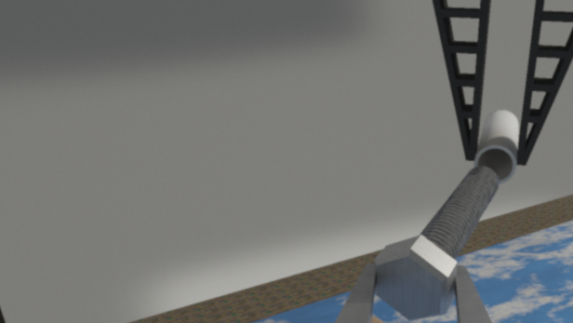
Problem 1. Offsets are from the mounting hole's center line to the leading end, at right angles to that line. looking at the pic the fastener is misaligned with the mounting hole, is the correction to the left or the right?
to the right

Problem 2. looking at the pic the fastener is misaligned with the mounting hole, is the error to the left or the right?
to the left

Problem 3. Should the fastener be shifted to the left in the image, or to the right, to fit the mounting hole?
It should be shifted to the right.

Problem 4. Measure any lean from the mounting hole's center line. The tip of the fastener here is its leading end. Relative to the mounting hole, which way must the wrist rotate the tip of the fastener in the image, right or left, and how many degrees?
Left, 11 degrees

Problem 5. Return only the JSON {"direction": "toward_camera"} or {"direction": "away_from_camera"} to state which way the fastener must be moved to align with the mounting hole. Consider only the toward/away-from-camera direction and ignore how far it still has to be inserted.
{"direction": "toward_camera"}

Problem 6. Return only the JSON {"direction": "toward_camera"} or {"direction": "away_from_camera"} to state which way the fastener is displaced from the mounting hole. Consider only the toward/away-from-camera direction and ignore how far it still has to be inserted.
{"direction": "away_from_camera"}

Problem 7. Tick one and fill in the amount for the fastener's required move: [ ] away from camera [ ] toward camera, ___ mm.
Toward camera, 5.5 mm
